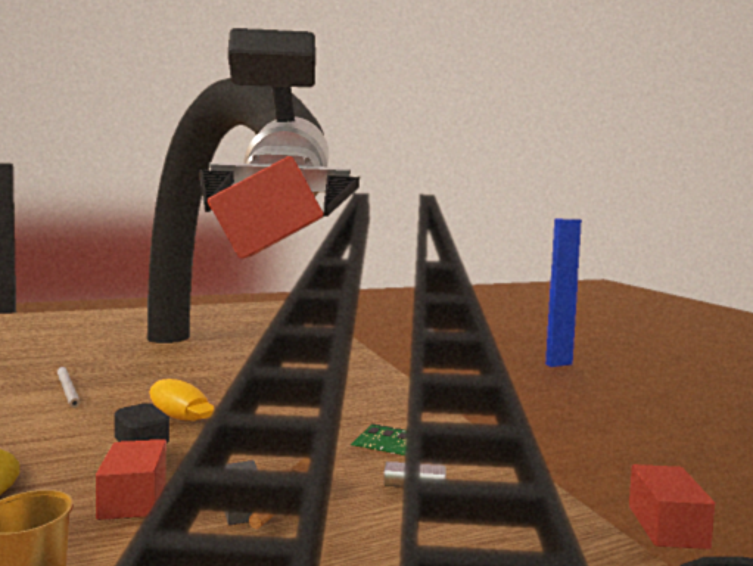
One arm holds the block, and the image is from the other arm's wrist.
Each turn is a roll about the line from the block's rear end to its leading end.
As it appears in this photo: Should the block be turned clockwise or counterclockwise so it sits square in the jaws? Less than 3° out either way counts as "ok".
clockwise
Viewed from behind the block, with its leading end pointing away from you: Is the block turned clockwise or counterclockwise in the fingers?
clockwise
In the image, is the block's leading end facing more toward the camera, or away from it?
toward
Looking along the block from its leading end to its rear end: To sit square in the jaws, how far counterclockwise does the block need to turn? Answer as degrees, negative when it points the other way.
-31
